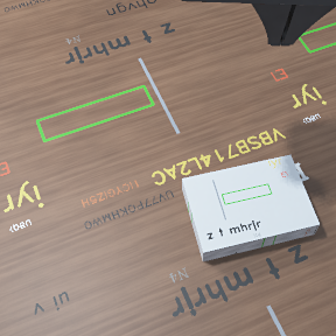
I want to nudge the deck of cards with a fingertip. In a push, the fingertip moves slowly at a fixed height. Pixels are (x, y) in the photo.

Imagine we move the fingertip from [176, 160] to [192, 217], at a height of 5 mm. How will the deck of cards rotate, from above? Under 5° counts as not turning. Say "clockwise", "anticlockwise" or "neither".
anticlockwise
